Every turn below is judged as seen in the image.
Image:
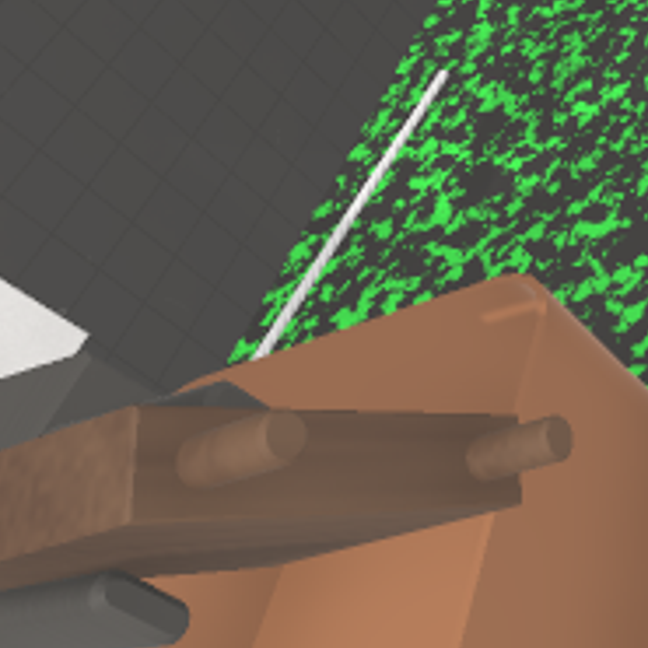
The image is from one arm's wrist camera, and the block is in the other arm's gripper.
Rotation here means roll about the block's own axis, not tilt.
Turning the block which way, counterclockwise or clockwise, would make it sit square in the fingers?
Clockwise

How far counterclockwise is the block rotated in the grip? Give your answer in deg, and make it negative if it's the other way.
28
